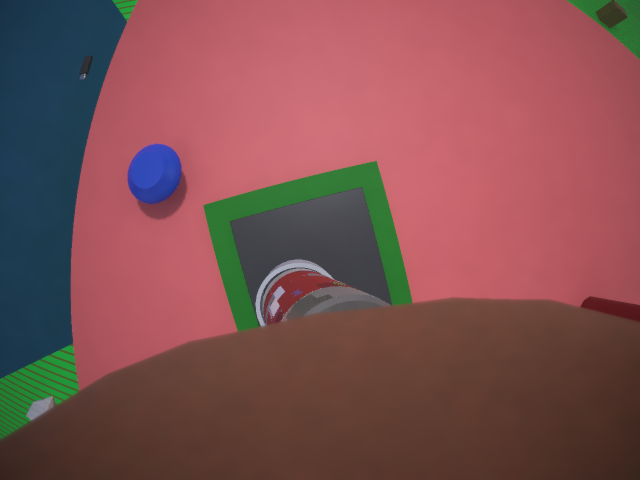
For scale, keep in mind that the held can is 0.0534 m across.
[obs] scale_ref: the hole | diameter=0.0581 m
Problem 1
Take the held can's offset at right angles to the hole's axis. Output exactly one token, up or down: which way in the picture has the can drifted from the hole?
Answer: up
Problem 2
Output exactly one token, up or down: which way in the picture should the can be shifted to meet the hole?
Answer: down
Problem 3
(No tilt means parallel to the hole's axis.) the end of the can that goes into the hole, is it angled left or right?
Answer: left
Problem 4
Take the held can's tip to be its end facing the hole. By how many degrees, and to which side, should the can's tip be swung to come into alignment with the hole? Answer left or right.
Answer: 9 degrees, right
